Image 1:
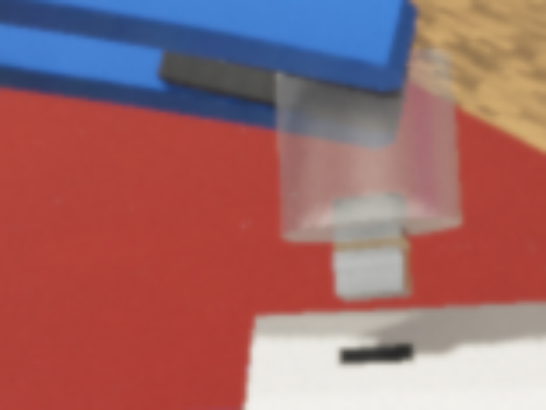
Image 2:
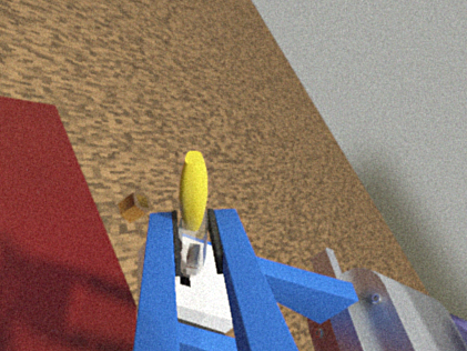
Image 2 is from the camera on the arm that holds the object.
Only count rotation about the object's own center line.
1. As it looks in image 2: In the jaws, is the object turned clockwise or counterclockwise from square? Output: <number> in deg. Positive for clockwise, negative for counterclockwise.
14
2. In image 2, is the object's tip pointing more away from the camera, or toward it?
away
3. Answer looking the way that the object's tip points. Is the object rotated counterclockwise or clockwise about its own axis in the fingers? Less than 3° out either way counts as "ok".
clockwise
